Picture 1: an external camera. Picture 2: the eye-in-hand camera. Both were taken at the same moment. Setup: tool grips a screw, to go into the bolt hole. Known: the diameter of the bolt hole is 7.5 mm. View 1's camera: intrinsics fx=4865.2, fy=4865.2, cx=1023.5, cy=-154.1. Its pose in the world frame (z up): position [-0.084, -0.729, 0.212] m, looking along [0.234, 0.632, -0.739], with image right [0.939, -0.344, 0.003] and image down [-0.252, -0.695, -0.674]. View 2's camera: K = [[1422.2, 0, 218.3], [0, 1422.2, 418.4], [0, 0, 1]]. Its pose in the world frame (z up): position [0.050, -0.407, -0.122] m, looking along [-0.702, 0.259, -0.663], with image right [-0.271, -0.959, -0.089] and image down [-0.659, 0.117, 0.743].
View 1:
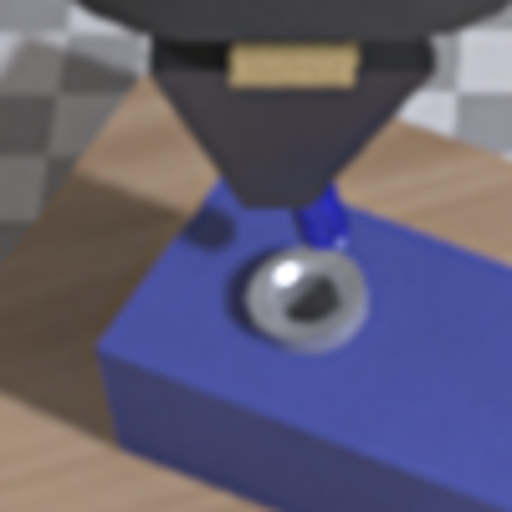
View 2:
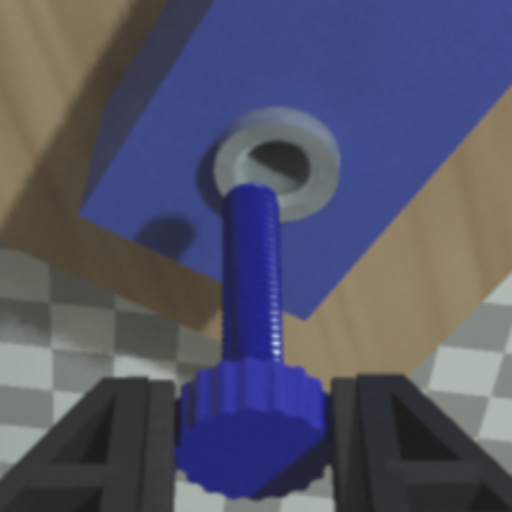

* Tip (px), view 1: (325, 232)
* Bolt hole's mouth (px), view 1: (306, 293)
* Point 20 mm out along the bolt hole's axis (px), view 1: (288, 187)
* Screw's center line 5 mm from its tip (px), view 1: (317, 208)
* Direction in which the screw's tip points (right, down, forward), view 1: [0.07, 0.60, 0.79]
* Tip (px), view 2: (250, 201)
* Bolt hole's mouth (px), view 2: (276, 173)
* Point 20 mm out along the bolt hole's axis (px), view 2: (264, 300)
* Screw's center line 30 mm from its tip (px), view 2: (253, 435)
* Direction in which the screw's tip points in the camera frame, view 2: [0.01, -0.80, 0.60]
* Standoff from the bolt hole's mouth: 8.6 mm
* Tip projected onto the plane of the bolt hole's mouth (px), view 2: (256, 150)
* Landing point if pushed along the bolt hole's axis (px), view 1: (333, 276)
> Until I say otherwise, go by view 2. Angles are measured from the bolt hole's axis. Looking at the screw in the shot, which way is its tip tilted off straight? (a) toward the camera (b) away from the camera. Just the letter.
a
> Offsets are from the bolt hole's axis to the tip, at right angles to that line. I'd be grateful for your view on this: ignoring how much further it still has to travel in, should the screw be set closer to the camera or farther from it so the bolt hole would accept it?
farther
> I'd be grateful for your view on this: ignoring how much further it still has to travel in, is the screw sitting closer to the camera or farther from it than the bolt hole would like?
closer
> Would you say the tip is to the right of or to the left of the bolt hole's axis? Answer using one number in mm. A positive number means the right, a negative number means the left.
-2.4
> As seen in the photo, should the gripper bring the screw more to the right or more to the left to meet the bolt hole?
It should bring it more to the right.
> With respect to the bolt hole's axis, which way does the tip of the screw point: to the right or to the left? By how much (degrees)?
Left, 5 degrees
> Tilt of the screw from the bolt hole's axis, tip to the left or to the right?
Left
